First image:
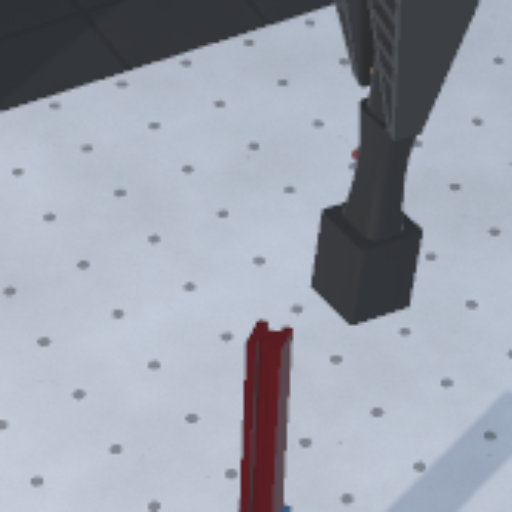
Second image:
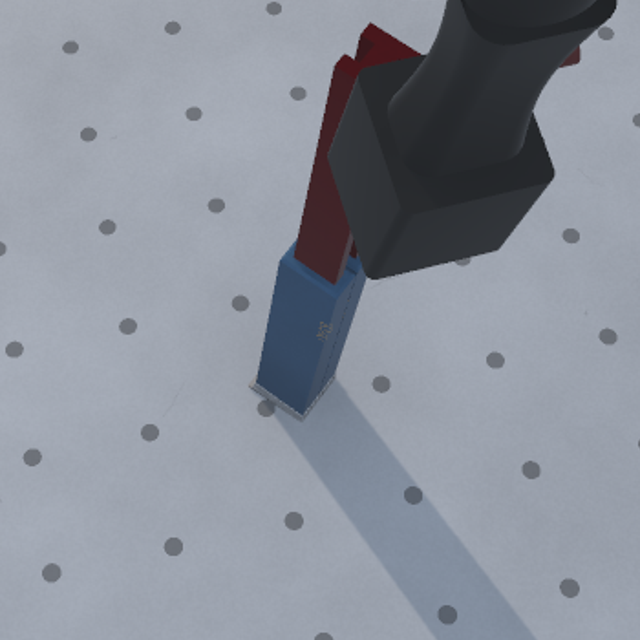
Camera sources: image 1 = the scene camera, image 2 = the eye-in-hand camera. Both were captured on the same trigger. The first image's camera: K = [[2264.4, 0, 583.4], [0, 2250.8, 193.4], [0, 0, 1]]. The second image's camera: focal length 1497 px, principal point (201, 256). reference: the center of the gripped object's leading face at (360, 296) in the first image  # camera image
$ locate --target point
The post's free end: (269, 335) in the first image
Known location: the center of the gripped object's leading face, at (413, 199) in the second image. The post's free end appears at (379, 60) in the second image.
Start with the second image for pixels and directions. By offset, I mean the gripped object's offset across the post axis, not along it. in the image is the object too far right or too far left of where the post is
too far right
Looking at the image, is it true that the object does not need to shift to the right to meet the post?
Yes
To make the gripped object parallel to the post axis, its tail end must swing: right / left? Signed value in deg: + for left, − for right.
4
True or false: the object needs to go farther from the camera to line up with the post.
True
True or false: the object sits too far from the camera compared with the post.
False
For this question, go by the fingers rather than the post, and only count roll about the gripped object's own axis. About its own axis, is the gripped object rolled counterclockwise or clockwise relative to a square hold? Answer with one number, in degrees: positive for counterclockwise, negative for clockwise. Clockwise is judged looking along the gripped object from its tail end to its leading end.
12
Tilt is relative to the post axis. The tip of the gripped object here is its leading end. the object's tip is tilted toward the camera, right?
no
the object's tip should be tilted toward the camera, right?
yes
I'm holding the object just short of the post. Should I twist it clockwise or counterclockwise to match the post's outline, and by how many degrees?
Counterclockwise, 38 degrees.
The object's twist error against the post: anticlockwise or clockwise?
The twist error is clockwise.
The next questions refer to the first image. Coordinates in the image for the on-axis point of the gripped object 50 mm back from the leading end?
(386, 135)
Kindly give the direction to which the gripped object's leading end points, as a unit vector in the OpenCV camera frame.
[-0.18, 0.81, 0.56]
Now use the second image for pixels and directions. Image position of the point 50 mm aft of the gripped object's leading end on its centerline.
(515, 18)
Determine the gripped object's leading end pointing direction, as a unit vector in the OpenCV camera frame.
[-0.07, 0.33, 0.94]
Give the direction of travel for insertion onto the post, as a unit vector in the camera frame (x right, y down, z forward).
[-0.03, 0.41, 0.91]
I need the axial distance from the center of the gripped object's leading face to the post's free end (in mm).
5 mm
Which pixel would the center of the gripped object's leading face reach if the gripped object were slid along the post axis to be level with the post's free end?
(407, 216)
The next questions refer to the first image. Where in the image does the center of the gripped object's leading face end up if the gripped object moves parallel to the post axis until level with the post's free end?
(358, 311)
